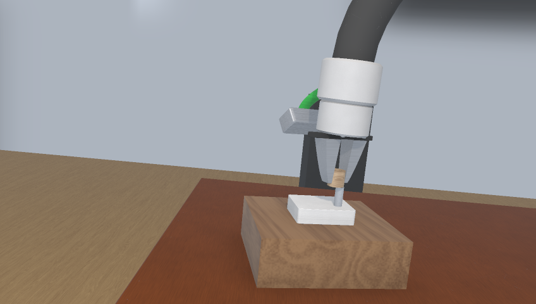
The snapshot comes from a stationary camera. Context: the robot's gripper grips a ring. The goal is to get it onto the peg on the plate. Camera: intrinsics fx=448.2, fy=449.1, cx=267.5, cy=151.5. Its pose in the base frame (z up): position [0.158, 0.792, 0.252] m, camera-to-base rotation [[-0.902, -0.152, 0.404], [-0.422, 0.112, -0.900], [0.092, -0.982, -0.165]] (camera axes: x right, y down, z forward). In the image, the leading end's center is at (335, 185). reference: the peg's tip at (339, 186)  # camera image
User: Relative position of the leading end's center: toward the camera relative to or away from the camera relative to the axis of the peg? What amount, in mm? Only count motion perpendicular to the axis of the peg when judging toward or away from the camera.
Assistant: Can't tell exactly from this view: probably between 21 mm toward and 3 mm away. A closer look or another angle would help.
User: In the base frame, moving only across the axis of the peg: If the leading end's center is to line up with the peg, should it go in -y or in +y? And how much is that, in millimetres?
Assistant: Unclear from this view: probably between 21 mm -y and 4 mm -y. A closer look or another angle would help.
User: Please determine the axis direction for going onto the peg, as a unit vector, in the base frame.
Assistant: [0.00, 0.00, -1.00]
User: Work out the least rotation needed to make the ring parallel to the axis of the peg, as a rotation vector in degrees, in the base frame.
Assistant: [0, 0, 0]
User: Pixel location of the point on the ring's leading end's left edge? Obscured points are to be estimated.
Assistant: (327, 184)
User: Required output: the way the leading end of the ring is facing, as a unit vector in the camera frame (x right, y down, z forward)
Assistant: [-0.09, 0.98, 0.17]
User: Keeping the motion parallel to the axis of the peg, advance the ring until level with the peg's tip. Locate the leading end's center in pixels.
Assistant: (335, 187)
